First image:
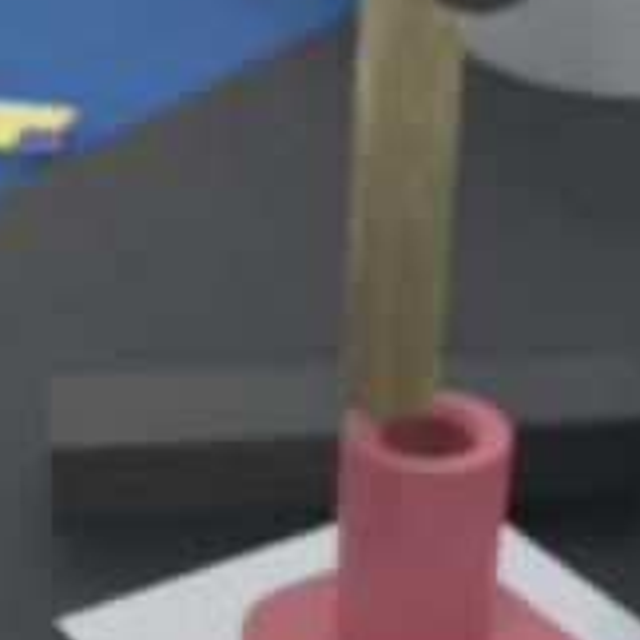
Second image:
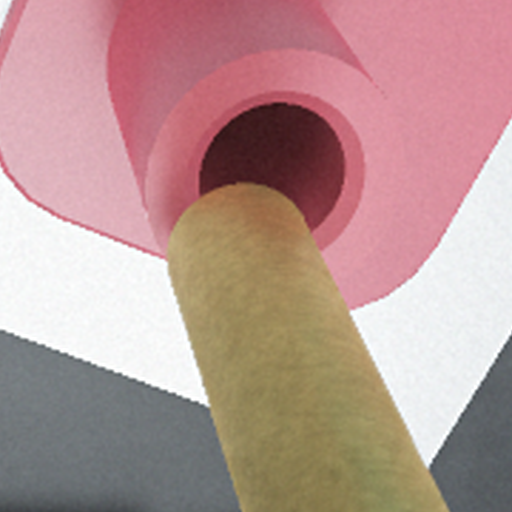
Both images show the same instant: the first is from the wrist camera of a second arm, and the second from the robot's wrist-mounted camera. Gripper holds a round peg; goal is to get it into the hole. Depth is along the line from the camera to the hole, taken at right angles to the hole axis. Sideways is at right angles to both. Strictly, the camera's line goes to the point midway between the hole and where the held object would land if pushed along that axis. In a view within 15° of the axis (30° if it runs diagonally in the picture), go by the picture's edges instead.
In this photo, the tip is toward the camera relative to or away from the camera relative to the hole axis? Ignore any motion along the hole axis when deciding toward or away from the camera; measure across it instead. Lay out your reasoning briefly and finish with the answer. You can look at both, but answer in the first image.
The first image: tip at [388, 409], hole at [427, 429]
The second image: tip at [234, 245], hole at [274, 183]
Let g be the gap along the axis, d the offset away from the first image's camera, and s the offset to the right in the first image
s ≈ -4.1 mm
In the first image it looks 1.7 mm out along the axis: 0.87 g + 0.49 d + 0.01 s = 1.7
In the second image it looks 2.3 mm out along the axis: 0.39 g - 0.92 d + 0.02 s = 2.3
Solving: g = 2.8 mm, d = -1.4 mm
So: toward
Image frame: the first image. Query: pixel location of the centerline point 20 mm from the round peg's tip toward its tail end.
[399, 231]
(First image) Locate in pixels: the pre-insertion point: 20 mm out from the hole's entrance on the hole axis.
[439, 254]
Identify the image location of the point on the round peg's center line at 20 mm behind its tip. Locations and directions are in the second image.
[287, 378]
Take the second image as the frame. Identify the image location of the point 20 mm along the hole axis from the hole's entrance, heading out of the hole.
[334, 306]
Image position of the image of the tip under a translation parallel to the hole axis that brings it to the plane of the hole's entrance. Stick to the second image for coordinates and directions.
[227, 229]
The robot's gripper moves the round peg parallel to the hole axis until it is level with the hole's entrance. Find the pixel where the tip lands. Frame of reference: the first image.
[387, 433]
